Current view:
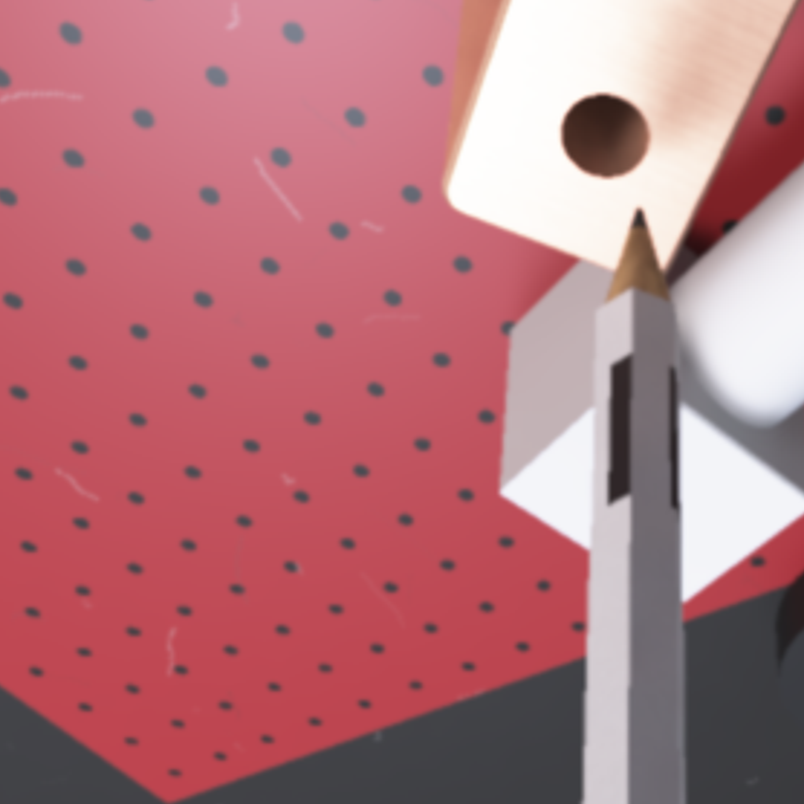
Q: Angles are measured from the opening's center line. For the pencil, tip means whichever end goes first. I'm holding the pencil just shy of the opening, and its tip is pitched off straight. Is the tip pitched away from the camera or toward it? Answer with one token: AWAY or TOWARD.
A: TOWARD

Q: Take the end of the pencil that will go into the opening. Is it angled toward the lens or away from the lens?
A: Toward the lens

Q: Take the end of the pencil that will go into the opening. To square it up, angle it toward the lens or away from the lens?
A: Away from the lens

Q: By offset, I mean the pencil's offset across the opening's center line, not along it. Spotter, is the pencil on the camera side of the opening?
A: No

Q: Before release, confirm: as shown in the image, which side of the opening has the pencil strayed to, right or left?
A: Right
